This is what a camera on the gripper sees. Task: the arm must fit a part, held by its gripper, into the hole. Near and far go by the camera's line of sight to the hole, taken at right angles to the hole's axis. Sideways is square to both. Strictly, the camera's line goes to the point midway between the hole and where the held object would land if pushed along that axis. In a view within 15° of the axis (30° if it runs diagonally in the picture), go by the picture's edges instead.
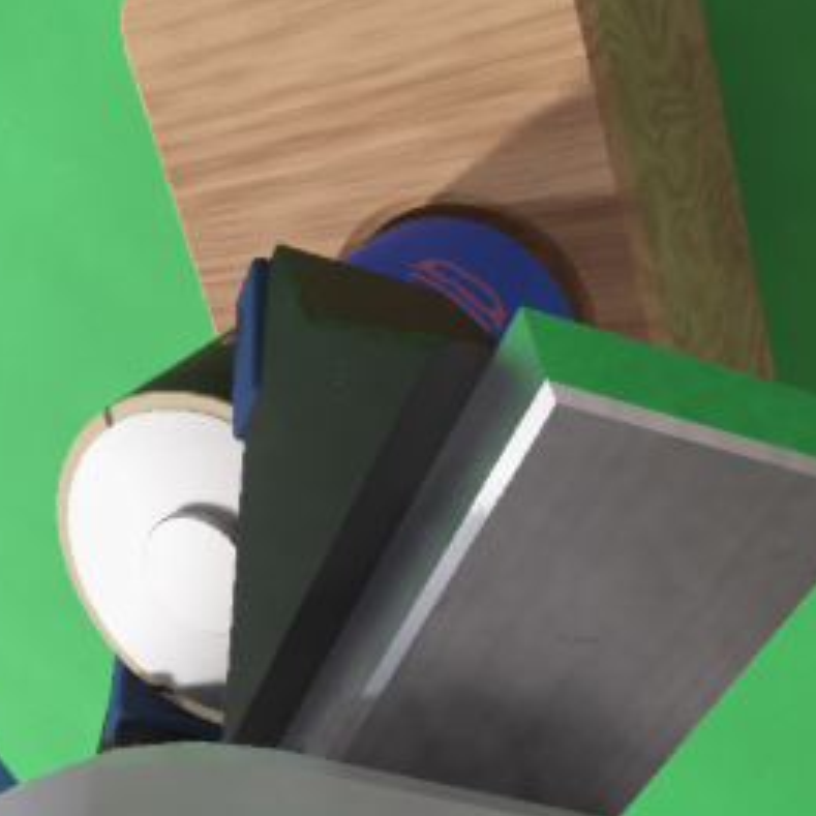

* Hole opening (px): (455, 330)
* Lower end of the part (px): (451, 339)
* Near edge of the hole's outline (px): (536, 244)
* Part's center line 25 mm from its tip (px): (373, 412)
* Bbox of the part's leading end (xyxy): [338, 216, 577, 456]
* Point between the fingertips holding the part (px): (271, 460)
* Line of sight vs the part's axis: 28 degrees
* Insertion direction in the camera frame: [0.48, -0.35, 0.80]
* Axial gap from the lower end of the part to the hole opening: 4.6 mm
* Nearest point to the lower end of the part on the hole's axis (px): (442, 343)
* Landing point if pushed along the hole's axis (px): (464, 326)
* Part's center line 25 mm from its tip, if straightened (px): (372, 423)

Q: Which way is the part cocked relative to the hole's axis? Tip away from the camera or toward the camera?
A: Away

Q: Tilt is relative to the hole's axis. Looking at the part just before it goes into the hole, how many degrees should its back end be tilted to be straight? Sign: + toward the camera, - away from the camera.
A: -3°

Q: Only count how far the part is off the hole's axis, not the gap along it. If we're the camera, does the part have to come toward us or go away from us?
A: away from us
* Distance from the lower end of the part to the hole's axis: 1.4 mm
